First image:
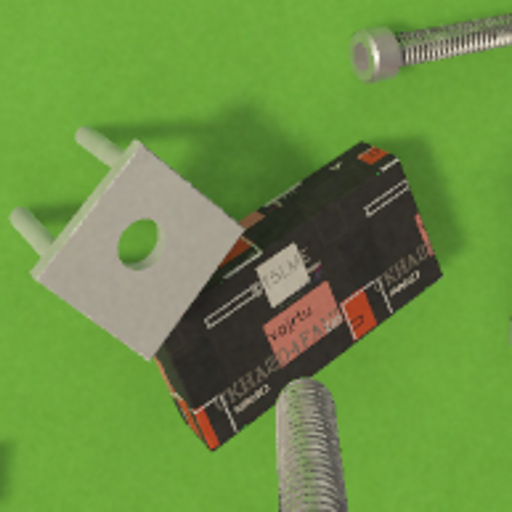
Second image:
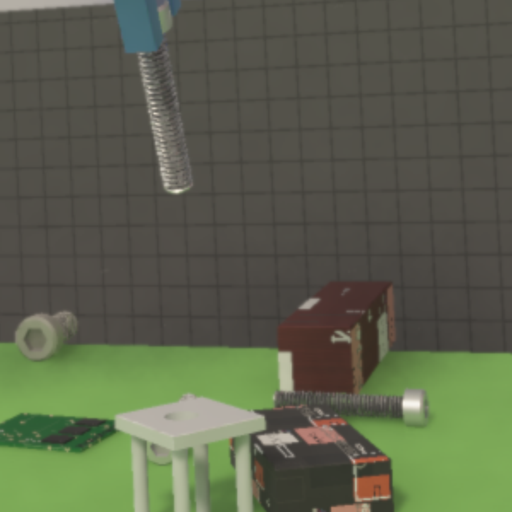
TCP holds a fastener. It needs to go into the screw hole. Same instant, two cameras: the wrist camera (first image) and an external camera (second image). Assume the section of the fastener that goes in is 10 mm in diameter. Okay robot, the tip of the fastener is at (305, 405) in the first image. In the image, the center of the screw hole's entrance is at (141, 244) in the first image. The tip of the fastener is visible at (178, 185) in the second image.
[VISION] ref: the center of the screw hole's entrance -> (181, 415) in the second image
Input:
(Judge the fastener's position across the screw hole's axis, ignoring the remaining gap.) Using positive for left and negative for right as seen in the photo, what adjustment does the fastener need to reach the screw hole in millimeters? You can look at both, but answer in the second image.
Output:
+2.7 mm

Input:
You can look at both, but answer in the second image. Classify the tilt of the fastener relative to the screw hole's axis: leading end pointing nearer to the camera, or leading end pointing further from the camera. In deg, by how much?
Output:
26° further
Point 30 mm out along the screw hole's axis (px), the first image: (196, 291)
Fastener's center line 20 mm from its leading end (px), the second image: (168, 132)
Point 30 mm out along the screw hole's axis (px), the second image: (177, 323)
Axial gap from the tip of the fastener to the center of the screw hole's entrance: 75.2 mm
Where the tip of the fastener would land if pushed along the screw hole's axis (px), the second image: (189, 416)
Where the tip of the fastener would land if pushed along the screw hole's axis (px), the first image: (139, 257)
